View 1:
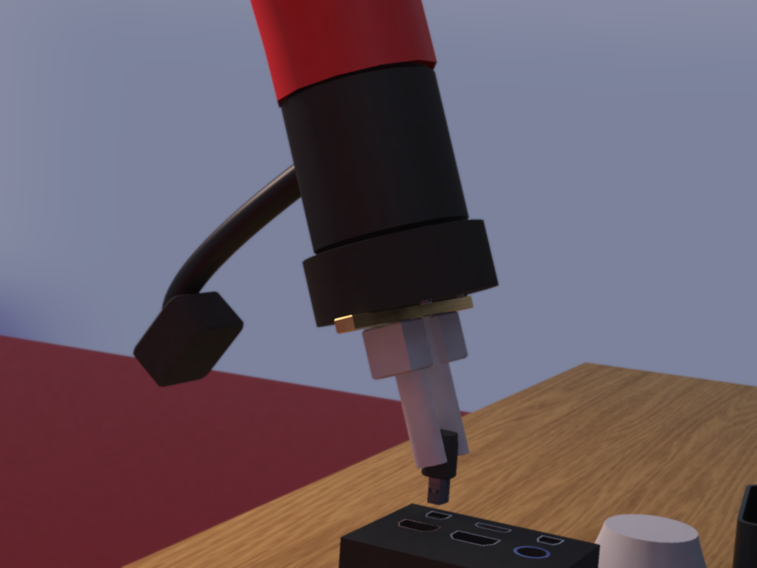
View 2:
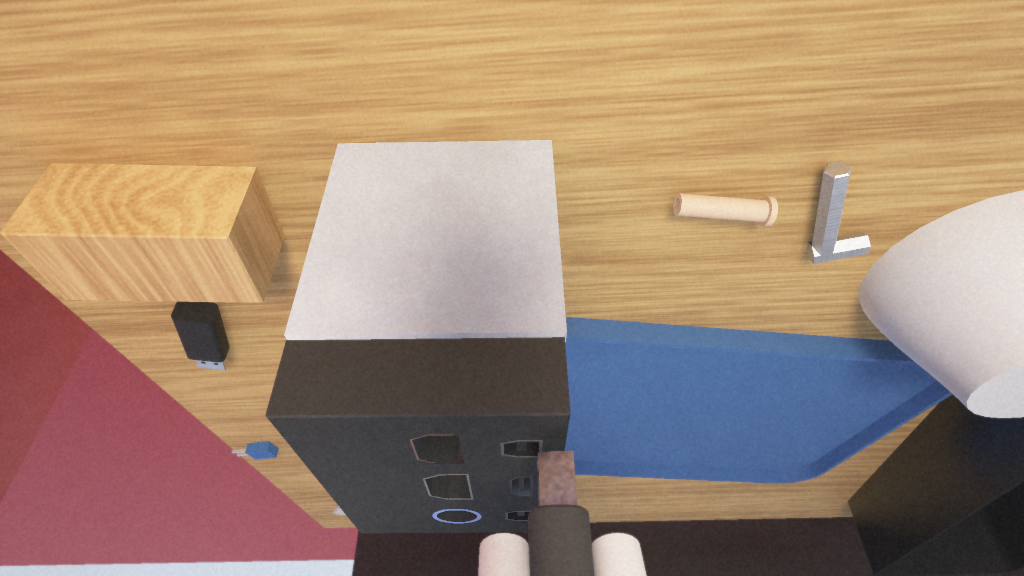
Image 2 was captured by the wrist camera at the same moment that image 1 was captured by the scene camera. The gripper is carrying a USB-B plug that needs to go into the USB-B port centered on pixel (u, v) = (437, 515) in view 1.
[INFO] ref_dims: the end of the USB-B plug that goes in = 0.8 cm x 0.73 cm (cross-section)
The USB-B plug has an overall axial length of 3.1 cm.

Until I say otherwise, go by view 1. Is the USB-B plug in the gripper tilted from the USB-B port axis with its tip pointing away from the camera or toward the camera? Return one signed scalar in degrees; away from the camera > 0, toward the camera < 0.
0
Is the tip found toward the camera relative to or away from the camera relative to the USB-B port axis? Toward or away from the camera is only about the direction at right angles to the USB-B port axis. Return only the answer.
away
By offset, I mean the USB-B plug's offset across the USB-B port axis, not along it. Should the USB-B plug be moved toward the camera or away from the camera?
toward the camera
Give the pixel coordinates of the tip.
x=436, y=502
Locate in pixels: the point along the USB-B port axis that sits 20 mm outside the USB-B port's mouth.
x=440, y=470
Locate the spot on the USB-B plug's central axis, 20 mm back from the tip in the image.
x=440, y=457
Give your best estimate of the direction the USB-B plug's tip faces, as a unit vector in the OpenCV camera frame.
[-0.07, 0.99, 0.11]
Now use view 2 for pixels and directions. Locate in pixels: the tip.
x=554, y=457
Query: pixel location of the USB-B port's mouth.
x=521, y=448
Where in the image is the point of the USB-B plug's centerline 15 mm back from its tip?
x=558, y=530
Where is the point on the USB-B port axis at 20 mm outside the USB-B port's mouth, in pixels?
x=523, y=544
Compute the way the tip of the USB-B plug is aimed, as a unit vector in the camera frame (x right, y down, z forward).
[0.00, -0.79, 0.61]
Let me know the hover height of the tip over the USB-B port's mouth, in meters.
0.0035
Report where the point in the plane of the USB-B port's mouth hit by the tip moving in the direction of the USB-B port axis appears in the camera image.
x=553, y=441
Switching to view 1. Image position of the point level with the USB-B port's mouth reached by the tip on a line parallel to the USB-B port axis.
x=436, y=510
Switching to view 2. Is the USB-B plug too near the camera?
Yes
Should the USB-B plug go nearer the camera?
No
